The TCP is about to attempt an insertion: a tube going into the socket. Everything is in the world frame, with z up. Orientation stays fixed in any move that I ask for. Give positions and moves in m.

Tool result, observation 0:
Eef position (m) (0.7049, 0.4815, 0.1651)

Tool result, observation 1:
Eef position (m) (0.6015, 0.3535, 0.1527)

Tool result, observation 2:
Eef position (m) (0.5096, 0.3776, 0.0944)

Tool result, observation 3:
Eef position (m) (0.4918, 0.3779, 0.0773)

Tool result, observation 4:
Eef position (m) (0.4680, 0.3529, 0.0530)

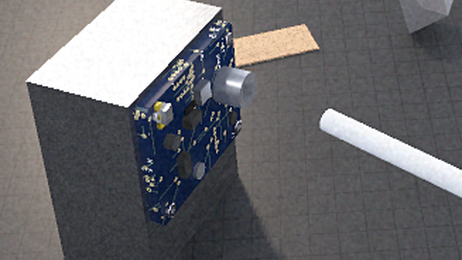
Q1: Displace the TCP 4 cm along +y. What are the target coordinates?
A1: (0.4680, 0.3929, 0.0530)
